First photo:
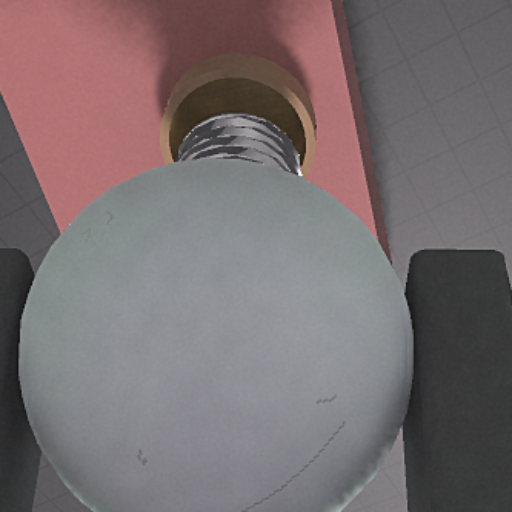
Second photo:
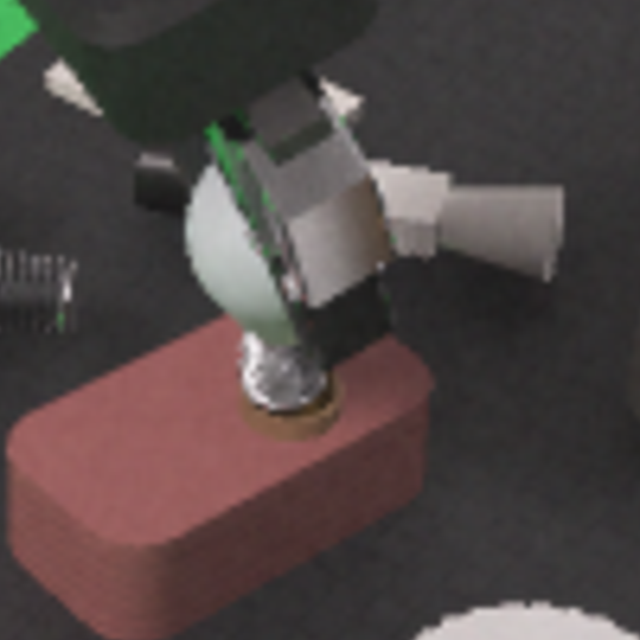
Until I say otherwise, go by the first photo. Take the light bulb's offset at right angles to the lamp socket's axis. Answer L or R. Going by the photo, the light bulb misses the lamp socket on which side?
R
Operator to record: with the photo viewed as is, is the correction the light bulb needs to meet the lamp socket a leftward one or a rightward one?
Leftward
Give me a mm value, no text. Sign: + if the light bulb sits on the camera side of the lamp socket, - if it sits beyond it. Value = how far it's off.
-2.1
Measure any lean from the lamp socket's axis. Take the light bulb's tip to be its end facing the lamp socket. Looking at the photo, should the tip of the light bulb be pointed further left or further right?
It should be pointed further right.
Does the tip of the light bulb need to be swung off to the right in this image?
Yes.
